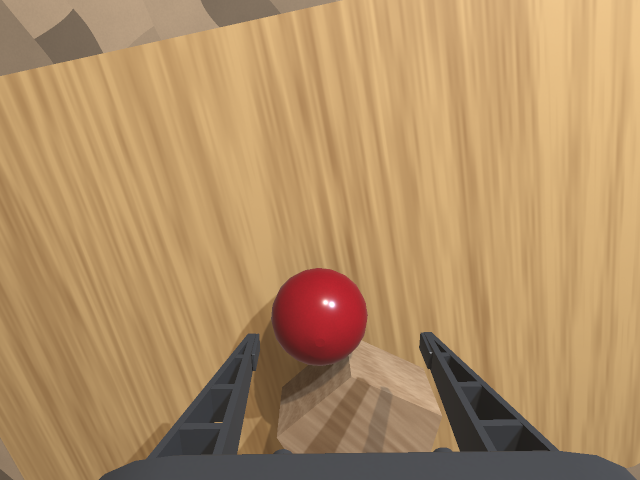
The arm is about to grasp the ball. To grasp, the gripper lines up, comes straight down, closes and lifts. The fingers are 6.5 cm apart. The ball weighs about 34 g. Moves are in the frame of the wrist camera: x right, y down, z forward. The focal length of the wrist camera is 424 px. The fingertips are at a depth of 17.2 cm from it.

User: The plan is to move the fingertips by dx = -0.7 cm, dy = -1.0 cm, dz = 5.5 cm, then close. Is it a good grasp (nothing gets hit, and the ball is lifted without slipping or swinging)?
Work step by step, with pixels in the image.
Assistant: Open fingertips: (262, 298) and (383, 297)
Their height above the table: 0.6 cm
Way in: clear.
The fingers overlap it by 4.1 cm from their tips.
Width at the pads: 4.6 cm
Once gripped, the pads press on it about 5° from head-on.
Weight: about 34 g
Center of mass: (319, 315), 0.1 cm horizontally from the middle of where it's gripped
The pads can hold that.
Answer: Yes

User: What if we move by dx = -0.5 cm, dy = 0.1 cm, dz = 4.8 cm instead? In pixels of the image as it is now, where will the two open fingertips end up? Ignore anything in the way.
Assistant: (263, 321) and (388, 320)
